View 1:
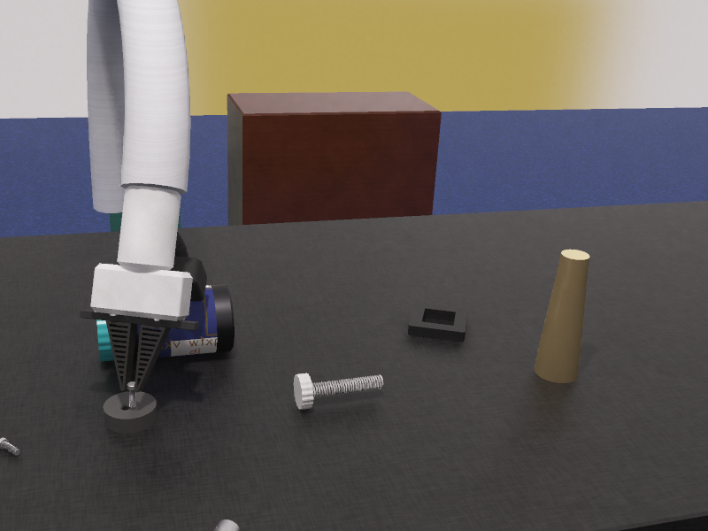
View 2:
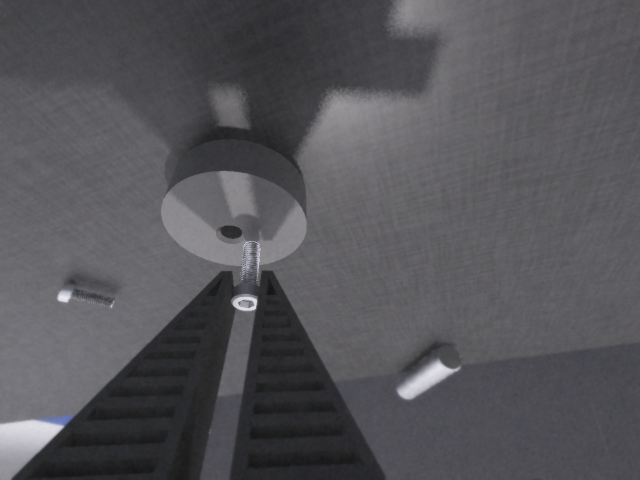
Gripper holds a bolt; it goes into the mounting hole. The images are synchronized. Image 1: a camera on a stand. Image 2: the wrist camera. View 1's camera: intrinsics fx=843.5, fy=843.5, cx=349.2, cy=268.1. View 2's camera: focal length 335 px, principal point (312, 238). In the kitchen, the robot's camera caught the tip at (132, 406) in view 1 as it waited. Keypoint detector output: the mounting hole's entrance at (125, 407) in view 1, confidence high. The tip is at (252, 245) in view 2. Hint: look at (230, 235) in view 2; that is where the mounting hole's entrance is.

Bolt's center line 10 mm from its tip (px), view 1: (132, 394)
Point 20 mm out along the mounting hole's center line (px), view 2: (220, 294)
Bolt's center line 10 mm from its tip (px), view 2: (249, 273)
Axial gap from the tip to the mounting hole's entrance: 2.5 mm
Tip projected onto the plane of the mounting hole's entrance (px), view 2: (253, 239)
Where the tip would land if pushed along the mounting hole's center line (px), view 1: (132, 409)
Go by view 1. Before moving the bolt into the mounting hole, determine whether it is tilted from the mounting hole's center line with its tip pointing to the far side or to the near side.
Near side
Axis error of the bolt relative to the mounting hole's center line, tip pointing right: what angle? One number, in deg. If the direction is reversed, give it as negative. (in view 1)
-2
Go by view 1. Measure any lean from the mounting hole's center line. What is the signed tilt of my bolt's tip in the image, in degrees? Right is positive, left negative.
-2°
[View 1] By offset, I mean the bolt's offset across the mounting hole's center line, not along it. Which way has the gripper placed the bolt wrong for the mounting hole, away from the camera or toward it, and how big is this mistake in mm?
Toward the camera, 4.0 mm.
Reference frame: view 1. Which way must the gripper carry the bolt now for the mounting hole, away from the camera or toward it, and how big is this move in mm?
Away from the camera, 4.0 mm.
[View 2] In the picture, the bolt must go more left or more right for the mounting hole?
More left
